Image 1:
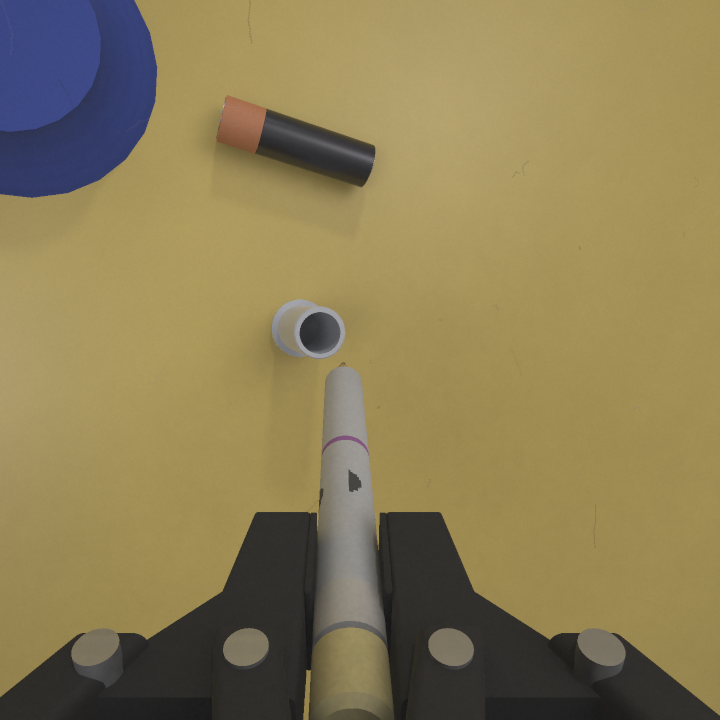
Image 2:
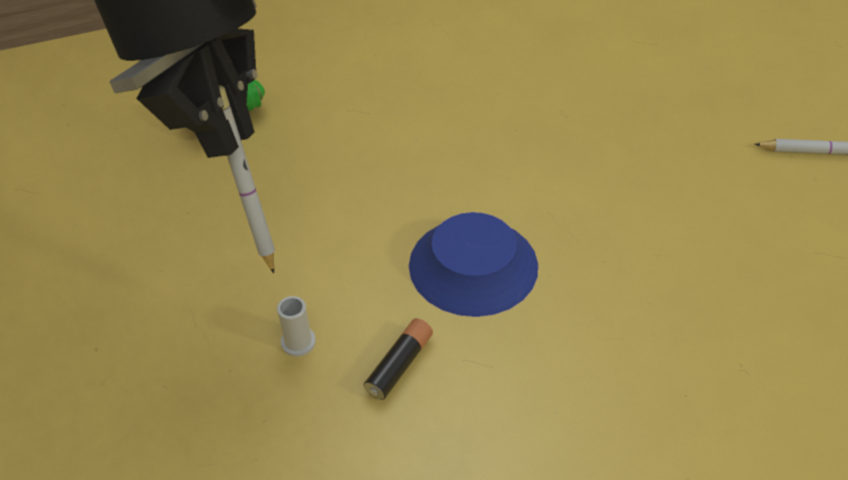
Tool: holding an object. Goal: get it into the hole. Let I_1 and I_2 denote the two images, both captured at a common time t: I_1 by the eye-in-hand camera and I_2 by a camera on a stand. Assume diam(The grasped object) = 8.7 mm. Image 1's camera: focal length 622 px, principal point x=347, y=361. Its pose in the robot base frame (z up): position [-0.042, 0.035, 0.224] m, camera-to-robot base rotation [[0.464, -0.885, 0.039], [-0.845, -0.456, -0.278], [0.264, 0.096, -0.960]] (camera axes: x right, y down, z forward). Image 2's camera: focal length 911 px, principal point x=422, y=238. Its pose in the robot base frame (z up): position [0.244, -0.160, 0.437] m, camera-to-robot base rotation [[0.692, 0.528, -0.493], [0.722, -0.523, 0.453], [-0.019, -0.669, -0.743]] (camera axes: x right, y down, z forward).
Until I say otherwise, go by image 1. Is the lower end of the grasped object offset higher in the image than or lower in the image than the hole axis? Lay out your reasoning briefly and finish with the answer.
Leading end at x=343, y=363, hole at x=320, y=333
Gap along the axis ≈ 26.7 mm
Pushed straight in, it lands at x=319, y=354
Its miss has a component of 21.8 px down in the image
Scale that way ≈ 3.37 px/mm
Offset = 21.8 / 3.37 = 6.5 mm
Answer: Lower
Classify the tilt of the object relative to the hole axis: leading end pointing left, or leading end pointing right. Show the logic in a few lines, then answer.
Leading end at x=343, y=363
50 mm back along its center line: x=345, y=461
If it were straight, that would be at x=414, y=391
The difference has a component of 63.7 px left
At about 5.3 px/mm, that's 63.7 / 5.3 = 12.0 mm
Its tail end leans asin(12.0 / 50) = 14° that way, so its leading end points right
Answer: Right
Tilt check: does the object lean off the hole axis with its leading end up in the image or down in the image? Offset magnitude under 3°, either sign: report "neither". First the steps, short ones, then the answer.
Leading end at x=343, y=363
50 mm back along its center line: x=345, y=461
If it were straight, that would be at x=414, y=391
The difference has a component of 69.1 px down in the image
At about 5.48 px/mm, that's 69.1 / 5.48 = 12.6 mm
Its tail end leans asin(12.6 / 50) = 15° that way, so its leading end points up in the image
Answer: Up
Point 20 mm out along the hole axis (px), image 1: x=336, y=337
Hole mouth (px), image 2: x=291, y=307
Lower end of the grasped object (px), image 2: x=273, y=272
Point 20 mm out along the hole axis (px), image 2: x=286, y=283
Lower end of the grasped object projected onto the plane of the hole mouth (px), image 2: x=280, y=304
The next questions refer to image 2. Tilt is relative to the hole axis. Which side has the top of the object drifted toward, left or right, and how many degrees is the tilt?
Left, 5°
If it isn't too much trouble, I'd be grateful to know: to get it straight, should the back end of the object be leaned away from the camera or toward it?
Toward
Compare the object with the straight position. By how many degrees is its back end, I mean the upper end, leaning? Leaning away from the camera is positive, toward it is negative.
+20°
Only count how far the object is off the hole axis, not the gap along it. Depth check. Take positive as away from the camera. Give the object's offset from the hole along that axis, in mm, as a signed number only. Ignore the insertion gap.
+3.6
